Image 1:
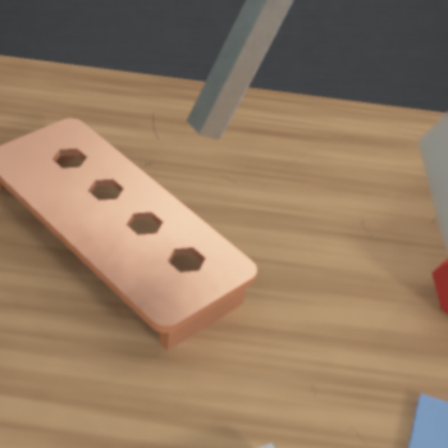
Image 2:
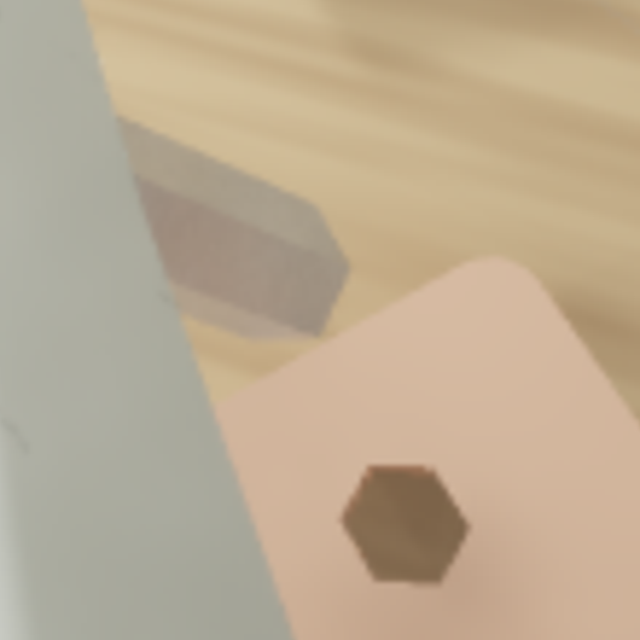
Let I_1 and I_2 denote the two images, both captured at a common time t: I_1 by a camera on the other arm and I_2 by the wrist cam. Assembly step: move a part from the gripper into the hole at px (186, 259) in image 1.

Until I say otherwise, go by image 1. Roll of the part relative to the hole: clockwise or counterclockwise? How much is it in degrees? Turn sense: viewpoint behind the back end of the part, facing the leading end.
Clockwise, 1.8°
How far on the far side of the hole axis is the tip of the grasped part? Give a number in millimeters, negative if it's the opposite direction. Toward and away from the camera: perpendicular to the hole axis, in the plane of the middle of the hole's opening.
-6
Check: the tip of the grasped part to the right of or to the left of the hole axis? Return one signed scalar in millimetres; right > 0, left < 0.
1
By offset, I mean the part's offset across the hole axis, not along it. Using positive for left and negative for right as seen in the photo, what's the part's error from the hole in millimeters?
-1 mm
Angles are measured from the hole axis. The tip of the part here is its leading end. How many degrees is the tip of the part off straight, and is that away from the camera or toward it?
8.6°, toward the camera
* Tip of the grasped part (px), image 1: [204, 128]
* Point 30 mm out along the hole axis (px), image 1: [195, 164]
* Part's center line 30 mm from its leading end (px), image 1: [266, 7]
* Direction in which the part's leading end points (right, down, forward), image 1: [-0.41, 0.80, 0.44]
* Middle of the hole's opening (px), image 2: [404, 523]
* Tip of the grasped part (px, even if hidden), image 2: [289, 274]
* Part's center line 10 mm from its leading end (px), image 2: [196, 236]
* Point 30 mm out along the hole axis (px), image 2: [332, 431]
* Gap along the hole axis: 44 mm
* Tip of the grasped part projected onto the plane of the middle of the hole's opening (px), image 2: [402, 441]
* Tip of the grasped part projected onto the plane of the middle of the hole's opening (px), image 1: [190, 277]
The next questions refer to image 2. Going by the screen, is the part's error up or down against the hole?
The error is up on the screen.
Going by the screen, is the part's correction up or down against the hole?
The correction is down on the screen.
